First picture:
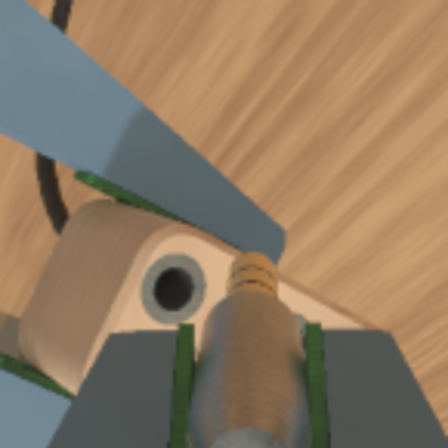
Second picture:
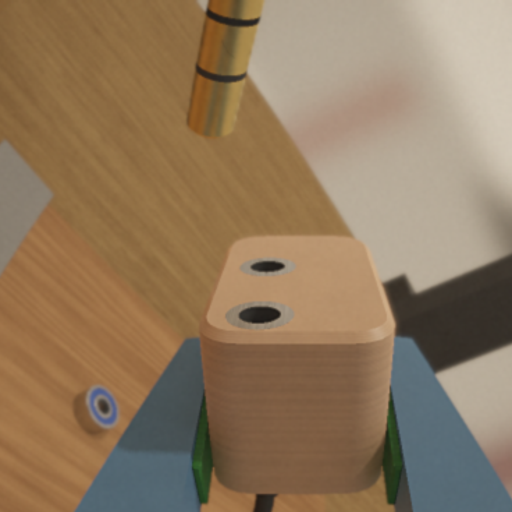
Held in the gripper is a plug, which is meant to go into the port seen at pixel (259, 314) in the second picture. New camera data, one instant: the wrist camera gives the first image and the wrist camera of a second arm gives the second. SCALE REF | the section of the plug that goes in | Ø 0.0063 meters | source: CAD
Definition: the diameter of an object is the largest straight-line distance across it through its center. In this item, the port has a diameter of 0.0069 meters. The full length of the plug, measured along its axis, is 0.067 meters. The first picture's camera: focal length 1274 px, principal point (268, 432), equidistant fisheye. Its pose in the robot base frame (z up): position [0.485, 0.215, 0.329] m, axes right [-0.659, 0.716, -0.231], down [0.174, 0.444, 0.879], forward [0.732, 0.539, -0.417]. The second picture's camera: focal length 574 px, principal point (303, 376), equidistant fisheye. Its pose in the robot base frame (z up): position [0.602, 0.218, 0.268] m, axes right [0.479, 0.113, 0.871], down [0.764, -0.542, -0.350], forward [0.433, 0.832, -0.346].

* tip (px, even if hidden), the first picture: (252, 275)
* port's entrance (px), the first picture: (173, 289)
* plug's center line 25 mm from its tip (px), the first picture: (251, 326)
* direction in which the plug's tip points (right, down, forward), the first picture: [-0.01, -0.34, 0.94]
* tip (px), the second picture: (209, 129)
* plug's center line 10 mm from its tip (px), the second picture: (222, 63)
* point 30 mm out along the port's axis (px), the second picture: (254, 124)
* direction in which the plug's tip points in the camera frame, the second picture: [-0.26, 0.54, 0.80]
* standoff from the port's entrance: 30.1 mm
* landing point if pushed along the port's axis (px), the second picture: (220, 334)
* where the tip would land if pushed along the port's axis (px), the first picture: (152, 237)

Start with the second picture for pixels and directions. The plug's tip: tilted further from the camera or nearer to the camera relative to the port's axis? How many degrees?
27° further

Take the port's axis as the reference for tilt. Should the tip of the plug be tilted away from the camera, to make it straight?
No

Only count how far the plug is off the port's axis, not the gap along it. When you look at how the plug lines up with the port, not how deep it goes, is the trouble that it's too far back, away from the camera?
No

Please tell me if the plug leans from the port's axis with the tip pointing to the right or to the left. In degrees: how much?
12° left

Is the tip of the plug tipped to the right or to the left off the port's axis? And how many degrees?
12° left

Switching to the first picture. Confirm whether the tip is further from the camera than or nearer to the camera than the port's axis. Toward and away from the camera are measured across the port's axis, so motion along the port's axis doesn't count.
nearer

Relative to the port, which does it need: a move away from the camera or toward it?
away
